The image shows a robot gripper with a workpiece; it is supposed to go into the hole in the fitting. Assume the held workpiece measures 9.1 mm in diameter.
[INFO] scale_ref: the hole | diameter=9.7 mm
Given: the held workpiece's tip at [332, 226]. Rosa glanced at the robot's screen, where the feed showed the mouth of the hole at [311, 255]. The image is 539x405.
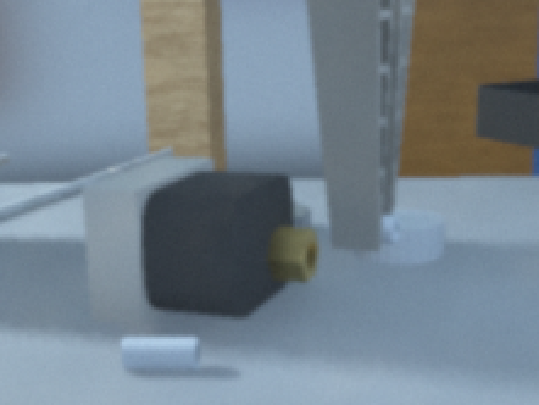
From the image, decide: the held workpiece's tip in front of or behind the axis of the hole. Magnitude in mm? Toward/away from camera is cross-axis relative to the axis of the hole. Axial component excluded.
Hard to tell from this view: somewhere between 12 mm in front and 1 mm in front. I'd look again from closer, or from another side.

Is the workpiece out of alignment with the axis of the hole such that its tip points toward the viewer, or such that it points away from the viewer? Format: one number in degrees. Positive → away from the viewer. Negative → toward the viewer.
0

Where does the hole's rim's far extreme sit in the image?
[315, 256]

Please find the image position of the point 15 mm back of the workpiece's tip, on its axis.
[377, 229]

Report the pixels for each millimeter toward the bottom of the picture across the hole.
3.0

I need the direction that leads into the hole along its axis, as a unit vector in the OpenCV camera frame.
[-0.91, -0.09, 0.40]

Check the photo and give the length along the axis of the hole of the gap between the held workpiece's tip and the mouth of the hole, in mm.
8

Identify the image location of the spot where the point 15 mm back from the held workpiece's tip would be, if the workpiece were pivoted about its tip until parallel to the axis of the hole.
[377, 229]

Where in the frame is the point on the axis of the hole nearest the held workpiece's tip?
[333, 257]

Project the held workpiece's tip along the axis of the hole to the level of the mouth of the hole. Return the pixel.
[309, 225]

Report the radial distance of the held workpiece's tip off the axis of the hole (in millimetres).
11

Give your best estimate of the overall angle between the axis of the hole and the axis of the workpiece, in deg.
1
